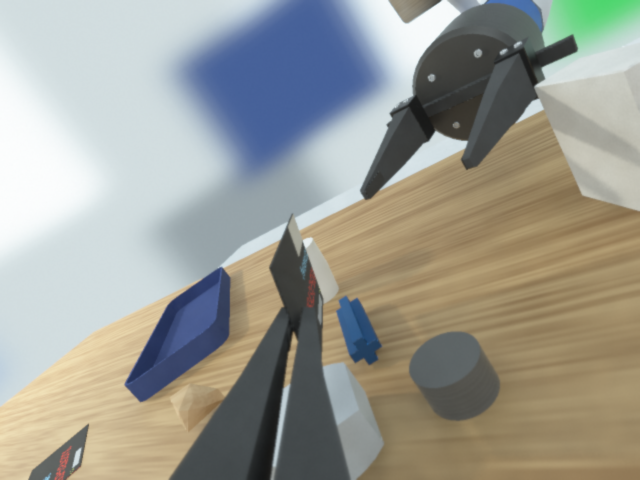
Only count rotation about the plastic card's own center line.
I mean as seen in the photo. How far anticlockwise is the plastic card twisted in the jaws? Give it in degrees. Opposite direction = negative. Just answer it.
+18
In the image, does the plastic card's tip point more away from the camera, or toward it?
away
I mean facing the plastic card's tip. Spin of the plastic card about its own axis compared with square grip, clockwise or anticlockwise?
clockwise
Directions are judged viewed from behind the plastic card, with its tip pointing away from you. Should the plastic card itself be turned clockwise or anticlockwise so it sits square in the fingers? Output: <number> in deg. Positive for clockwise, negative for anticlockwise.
+18
